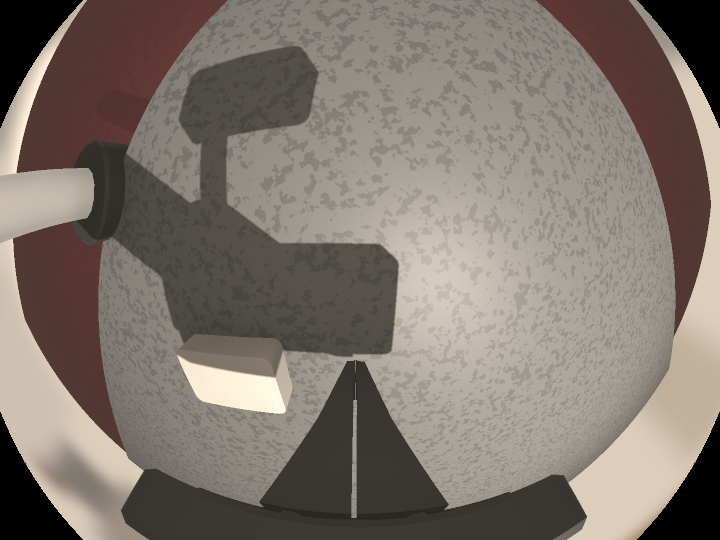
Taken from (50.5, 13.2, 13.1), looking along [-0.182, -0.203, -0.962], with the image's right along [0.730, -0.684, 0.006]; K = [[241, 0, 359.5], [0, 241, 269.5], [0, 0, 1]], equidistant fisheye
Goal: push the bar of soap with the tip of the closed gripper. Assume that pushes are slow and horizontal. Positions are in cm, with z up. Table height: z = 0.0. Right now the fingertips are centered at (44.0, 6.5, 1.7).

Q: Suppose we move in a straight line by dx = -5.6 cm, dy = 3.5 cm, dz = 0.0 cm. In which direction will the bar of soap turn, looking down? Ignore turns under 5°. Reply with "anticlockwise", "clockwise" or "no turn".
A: no turn

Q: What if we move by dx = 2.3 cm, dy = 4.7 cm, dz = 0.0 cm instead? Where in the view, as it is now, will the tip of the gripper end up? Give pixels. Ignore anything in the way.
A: (323, 291)

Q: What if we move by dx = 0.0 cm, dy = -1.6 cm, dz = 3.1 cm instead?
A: (376, 420)
